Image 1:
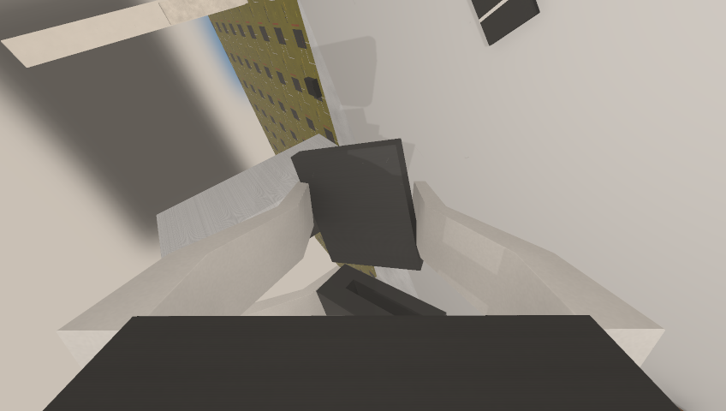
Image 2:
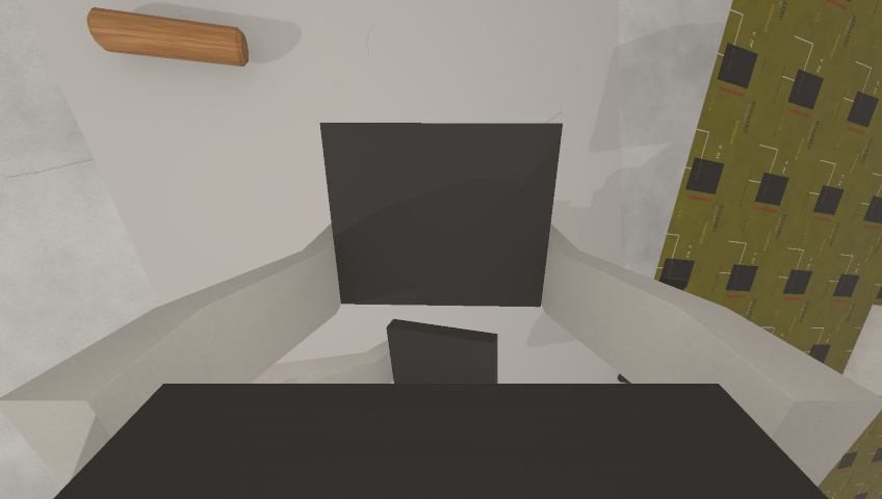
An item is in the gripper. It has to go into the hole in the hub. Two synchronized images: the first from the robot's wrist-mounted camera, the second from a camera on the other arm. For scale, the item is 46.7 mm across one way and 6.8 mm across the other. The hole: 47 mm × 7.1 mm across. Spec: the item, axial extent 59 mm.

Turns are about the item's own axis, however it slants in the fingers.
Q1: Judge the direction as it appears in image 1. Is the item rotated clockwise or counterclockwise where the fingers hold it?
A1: clockwise
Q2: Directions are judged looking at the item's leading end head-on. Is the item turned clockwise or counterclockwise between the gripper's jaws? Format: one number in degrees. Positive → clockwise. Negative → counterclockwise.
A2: -23
